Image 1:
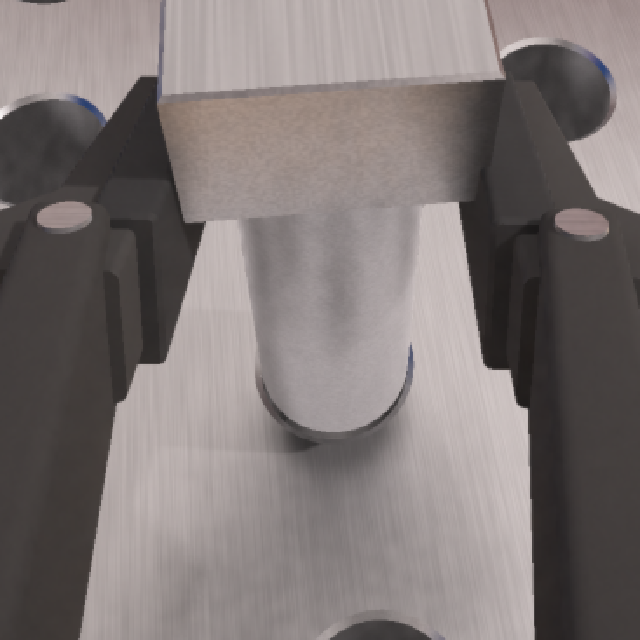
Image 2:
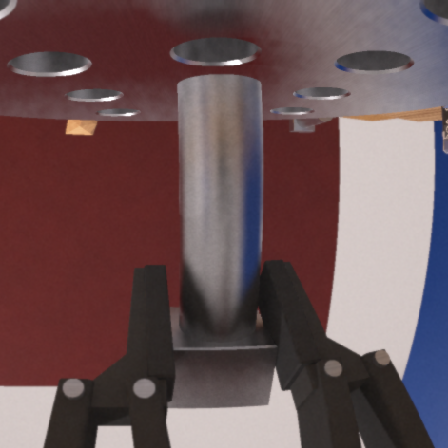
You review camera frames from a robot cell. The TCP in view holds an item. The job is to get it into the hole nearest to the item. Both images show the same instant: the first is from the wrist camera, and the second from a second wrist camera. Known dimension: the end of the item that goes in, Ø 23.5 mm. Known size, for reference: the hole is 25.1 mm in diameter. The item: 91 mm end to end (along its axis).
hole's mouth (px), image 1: (334, 362)
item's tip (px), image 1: (334, 358)
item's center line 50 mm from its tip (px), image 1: (328, 192)
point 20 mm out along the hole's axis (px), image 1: (331, 310)
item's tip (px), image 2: (219, 84)
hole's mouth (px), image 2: (215, 53)
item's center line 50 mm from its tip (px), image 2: (220, 260)
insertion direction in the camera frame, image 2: [-0.02, -0.99, -0.14]
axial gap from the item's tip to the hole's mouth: 10.8 mm
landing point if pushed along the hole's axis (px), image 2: (217, 49)
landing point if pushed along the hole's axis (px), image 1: (335, 384)
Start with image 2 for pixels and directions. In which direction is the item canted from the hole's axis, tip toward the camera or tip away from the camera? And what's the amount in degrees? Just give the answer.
0 degrees
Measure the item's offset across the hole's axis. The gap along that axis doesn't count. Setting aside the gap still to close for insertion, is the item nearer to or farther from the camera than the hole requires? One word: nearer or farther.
nearer
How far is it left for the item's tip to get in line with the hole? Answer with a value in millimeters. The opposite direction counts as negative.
0.5
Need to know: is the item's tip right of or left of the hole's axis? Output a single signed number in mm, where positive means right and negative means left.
0.5
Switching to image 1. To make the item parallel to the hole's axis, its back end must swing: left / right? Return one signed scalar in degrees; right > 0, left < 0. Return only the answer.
0
